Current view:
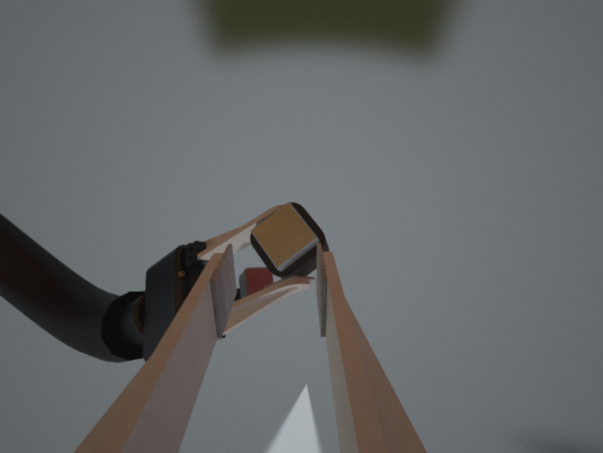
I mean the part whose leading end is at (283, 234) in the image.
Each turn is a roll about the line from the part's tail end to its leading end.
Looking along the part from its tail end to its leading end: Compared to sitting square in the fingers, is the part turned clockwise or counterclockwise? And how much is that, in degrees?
clockwise, 25 deg
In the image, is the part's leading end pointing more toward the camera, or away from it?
toward
